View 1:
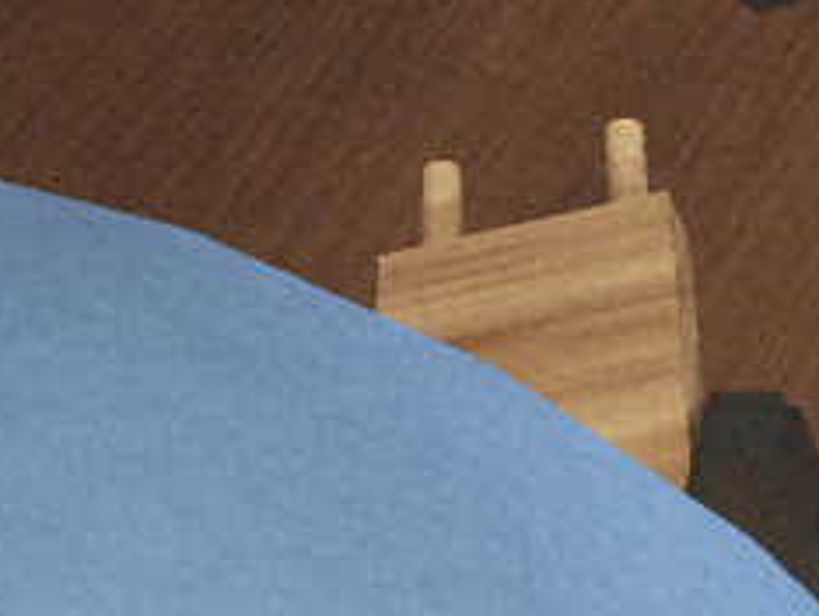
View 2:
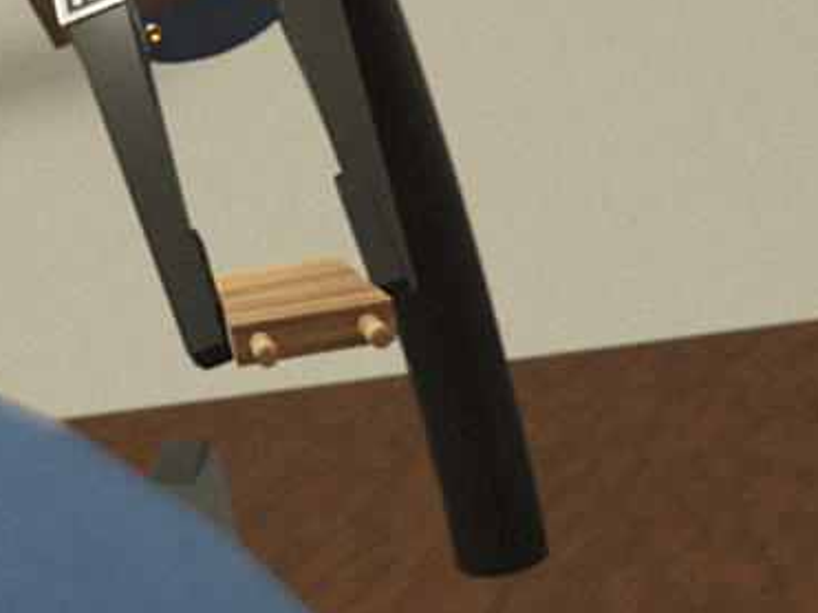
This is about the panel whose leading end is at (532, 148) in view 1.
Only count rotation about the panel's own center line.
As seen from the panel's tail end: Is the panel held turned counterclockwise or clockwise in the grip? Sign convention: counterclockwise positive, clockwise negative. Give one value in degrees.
12
